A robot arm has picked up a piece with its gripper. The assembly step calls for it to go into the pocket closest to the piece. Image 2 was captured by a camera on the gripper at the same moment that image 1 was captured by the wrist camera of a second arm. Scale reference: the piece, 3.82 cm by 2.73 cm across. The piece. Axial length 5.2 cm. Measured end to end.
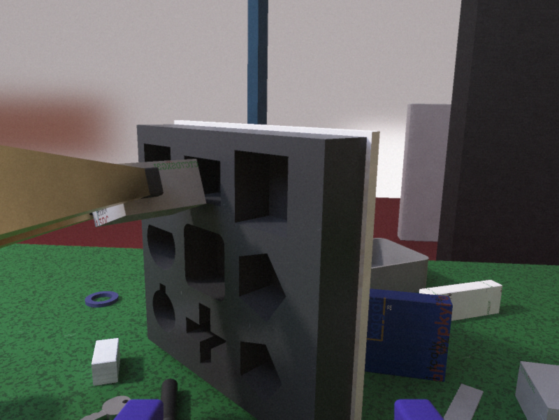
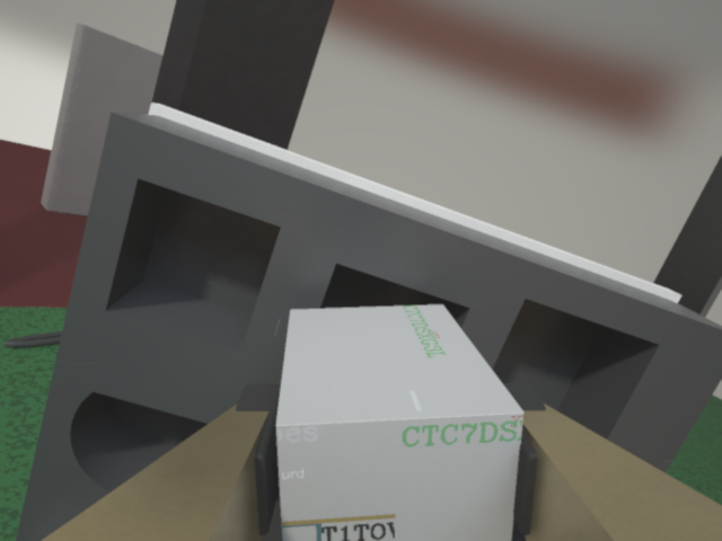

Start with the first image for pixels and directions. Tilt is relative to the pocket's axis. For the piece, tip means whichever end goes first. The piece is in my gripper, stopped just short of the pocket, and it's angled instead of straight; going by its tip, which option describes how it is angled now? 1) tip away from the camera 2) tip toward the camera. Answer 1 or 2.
1

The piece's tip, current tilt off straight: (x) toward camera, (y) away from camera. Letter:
y

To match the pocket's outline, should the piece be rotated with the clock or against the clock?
with

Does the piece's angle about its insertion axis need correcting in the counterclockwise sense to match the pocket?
No.

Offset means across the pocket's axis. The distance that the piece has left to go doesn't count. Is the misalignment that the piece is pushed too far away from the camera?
Yes

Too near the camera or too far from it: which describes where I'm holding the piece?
Too far from it.

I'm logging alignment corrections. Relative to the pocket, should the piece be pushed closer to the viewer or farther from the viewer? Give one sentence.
It should be pushed closer to the viewer.

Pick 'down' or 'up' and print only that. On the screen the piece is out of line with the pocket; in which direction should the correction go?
up

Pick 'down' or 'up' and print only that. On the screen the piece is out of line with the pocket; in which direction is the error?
down

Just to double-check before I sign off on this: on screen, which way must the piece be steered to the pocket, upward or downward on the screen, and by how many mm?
Upward, 3.5 mm
